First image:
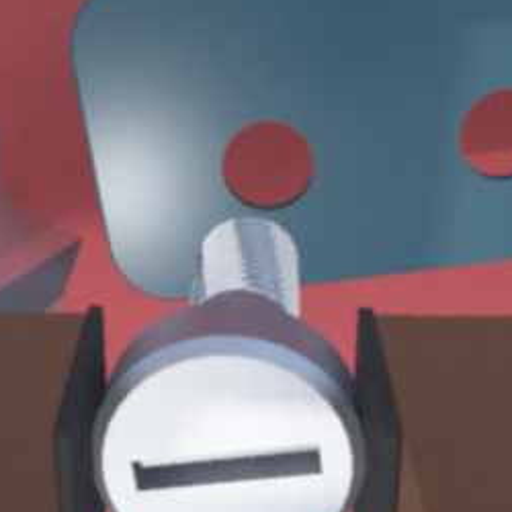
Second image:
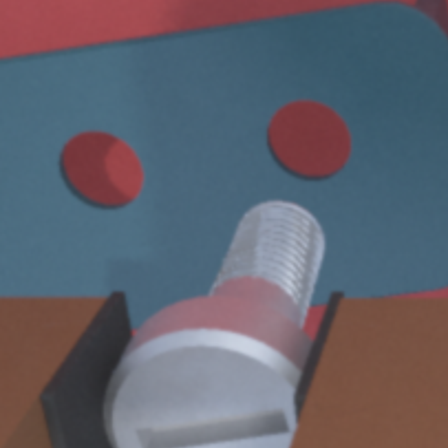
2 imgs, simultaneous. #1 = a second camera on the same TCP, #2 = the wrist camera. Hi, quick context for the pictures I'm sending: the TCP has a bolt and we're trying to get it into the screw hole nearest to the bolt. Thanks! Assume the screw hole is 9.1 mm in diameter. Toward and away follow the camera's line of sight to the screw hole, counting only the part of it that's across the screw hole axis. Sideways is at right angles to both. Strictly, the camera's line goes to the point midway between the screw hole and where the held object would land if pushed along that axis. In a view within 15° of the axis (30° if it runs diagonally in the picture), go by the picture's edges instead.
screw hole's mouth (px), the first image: (268, 166)
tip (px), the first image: (248, 260)
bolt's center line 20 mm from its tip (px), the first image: (236, 374)
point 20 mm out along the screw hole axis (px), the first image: (273, 239)
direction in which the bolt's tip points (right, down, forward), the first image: [0.04, -0.42, 0.91]
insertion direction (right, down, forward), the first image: [-0.01, -0.43, 0.90]
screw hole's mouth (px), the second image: (308, 141)
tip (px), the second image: (281, 239)
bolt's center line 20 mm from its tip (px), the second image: (242, 349)
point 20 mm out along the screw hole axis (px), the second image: (270, 214)
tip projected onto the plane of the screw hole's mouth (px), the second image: (328, 143)
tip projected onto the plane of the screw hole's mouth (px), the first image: (246, 164)
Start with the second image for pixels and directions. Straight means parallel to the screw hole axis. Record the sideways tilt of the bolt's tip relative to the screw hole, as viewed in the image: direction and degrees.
Left, 3°
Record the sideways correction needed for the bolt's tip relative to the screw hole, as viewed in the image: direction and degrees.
Right, 3°
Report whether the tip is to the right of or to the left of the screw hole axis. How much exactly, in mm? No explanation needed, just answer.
1.9 mm right
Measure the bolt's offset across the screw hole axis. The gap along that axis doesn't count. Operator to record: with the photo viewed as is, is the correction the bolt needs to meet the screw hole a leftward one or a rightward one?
Leftward
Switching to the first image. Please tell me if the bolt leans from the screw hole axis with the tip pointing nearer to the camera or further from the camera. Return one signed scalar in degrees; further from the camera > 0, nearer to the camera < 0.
1
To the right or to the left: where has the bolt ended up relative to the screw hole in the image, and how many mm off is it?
To the left, 2.1 mm
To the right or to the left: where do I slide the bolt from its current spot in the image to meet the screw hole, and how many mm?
To the right, 2.1 mm
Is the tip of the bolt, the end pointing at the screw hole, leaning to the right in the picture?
Yes
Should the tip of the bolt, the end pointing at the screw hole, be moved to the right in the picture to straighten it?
No
